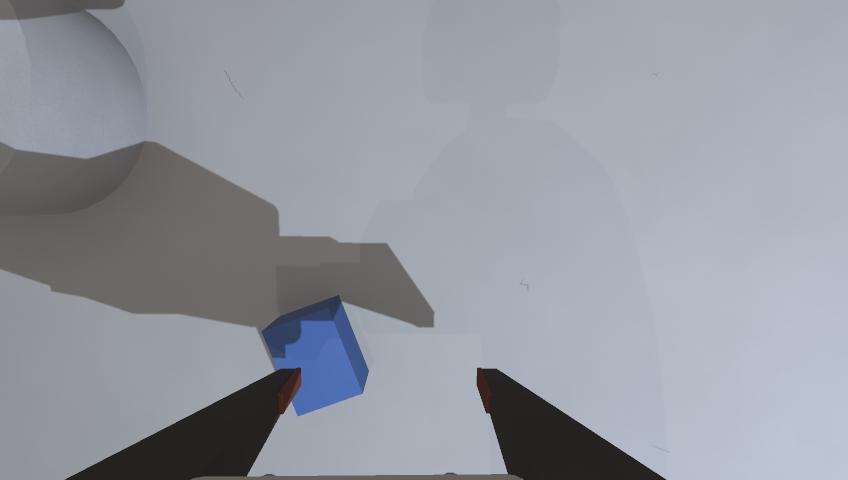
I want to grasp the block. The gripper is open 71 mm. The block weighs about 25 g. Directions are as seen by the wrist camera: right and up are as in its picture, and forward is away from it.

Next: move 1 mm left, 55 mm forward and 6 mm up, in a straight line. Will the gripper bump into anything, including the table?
Yes

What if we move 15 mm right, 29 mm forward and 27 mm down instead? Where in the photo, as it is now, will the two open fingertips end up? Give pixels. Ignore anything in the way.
(352, 407) and (497, 406)

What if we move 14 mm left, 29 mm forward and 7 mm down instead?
(294, 367) and (439, 367)

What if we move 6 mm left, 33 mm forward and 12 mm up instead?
(312, 324) and (453, 325)

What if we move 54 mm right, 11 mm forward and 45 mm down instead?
(435, 468) and (596, 467)
